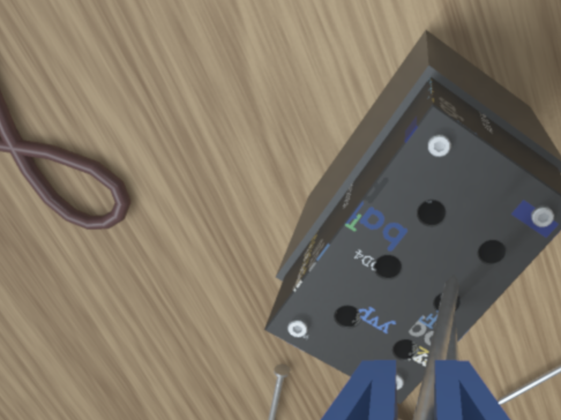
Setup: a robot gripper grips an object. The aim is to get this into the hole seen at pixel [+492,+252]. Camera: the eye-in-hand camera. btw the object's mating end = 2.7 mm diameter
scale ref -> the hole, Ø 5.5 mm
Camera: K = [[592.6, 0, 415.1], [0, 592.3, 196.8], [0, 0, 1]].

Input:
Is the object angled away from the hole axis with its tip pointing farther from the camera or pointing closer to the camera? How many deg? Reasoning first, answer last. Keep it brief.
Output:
Tip at (453, 275)
30 mm back along its center line: (433, 375)
If it were straight, that would be at (465, 387)
The difference has a component of 14.8 px closer to the camera
At about 5.53 px/mm, that's 14.8 / 5.53 = 2.7 mm
Its rear end leans asin(2.7 / 30) = 5° that way, so its tip points farther from the camera
Final answer: 5 degrees farther

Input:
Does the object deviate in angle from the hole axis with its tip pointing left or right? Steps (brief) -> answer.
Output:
Tip at (453, 275)
30 mm back along its center line: (433, 375)
If it were straight, that would be at (465, 387)
The difference has a component of 29.8 px left
At about 7.02 px/mm, that's 29.8 / 7.02 = 4.2 mm
Its rear end leans asin(4.2 / 30) = 8° that way, so its tip points right
Final answer: Right

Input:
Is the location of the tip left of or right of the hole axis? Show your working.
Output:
Tip at (453, 275), hole at (492, 252)
Gap along the axis ≈ 9.3 mm
Pushed straight in, it lands at (451, 250)
Its miss has a component of 40.2 px left
Scale that way ≈ 4.94 px/mm
Offset = 40.2 / 4.94 = 8.1 mm
Final answer: Left

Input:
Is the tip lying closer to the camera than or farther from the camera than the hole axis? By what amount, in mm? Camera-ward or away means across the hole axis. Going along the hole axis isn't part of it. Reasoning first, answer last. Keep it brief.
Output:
Tip at (453, 275), hole at (492, 252)
Gap along the axis ≈ 9.3 mm
Pushed straight in, it lands at (451, 250)
Its miss has a component of 8.1 px closer to the camera
Scale that way ≈ 4.29 px/mm
Offset = 8.1 / 4.29 = 1.9 mm
Final answer: 1.9 mm closer

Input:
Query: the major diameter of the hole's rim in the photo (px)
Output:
27

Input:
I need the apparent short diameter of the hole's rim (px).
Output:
23

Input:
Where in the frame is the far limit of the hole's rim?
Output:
(494, 264)

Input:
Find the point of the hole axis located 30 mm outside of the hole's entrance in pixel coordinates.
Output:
(514, 347)

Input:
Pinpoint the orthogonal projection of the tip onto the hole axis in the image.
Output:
(498, 277)
